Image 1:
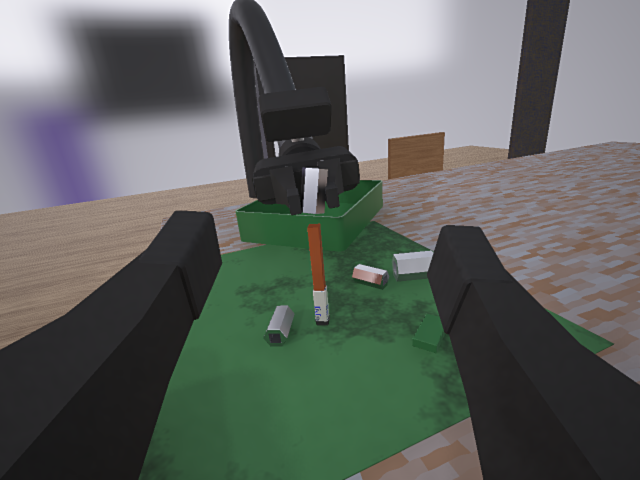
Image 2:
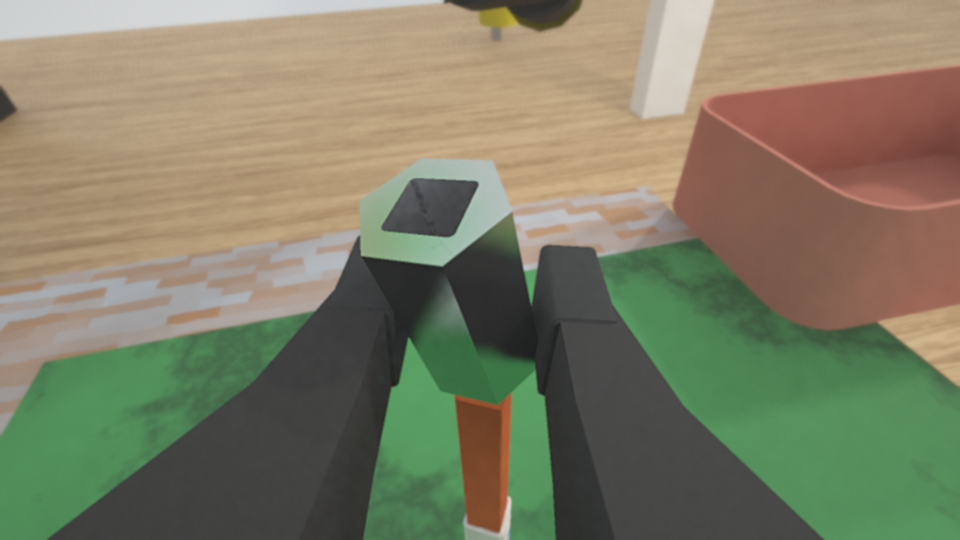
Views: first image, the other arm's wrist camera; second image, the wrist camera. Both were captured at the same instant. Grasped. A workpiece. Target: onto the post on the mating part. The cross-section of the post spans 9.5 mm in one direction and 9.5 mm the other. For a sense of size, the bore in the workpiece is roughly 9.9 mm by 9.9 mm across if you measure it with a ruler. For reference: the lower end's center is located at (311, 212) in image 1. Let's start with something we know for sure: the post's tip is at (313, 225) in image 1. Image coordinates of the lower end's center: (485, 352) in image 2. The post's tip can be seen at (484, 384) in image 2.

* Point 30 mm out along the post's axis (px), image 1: (310, 190)
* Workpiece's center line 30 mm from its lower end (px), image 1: (314, 174)
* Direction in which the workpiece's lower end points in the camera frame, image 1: [-0.08, 0.97, 0.21]
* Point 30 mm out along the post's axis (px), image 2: (480, 267)
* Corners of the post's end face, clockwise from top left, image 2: (468, 360), (513, 370), (501, 410), (453, 398)
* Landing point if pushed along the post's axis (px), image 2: (486, 390)
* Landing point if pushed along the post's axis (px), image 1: (313, 225)

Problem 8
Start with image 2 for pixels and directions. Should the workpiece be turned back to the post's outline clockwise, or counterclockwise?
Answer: counterclockwise

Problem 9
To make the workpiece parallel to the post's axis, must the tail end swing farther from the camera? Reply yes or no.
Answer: Yes

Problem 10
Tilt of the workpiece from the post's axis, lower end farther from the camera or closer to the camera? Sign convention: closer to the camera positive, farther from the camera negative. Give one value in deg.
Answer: -8

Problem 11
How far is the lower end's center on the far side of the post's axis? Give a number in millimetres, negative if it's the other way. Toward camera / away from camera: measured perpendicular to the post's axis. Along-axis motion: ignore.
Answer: -1.4

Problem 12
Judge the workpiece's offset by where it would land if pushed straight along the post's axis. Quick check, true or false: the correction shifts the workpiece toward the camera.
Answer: False

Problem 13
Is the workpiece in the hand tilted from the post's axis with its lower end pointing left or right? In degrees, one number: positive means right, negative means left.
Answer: 10

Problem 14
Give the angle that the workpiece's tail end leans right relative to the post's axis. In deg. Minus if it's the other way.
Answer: -10
